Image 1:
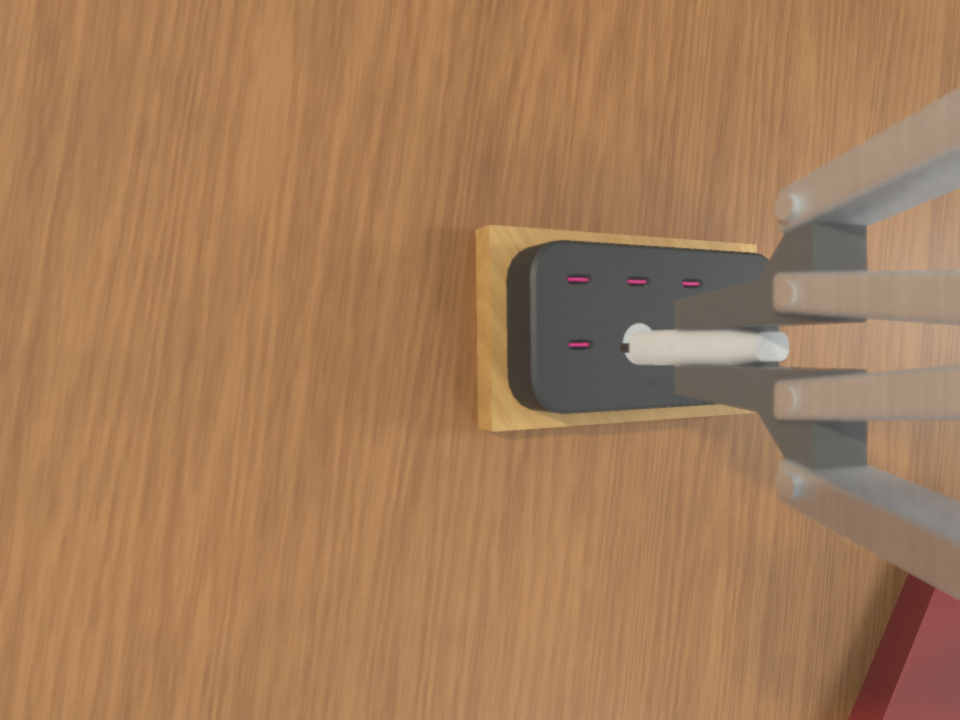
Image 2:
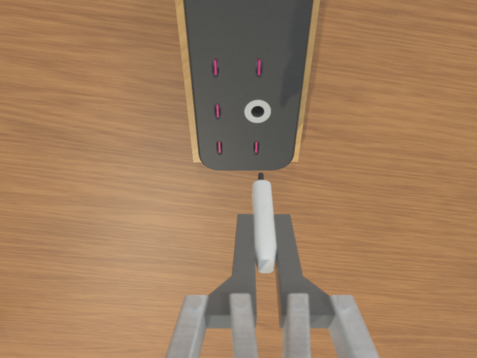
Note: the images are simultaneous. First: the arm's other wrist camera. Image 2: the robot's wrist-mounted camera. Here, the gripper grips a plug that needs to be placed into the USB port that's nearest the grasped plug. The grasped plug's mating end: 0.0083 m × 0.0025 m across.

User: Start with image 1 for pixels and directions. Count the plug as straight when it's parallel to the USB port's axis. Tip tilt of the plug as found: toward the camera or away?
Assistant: As found, the tip is tilted 2° away from the camera.
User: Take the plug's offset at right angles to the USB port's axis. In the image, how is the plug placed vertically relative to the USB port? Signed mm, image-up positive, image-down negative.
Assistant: -1.1 mm
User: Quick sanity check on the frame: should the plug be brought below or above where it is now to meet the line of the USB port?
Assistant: Above
